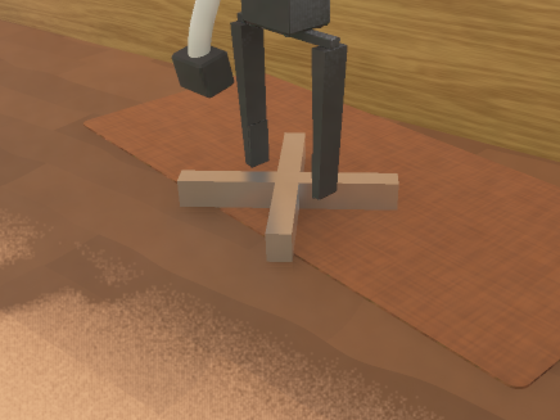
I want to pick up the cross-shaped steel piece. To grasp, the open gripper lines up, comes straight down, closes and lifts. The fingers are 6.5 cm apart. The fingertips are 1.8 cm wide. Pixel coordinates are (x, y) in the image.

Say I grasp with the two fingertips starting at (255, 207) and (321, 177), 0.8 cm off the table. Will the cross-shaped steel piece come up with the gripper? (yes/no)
yes
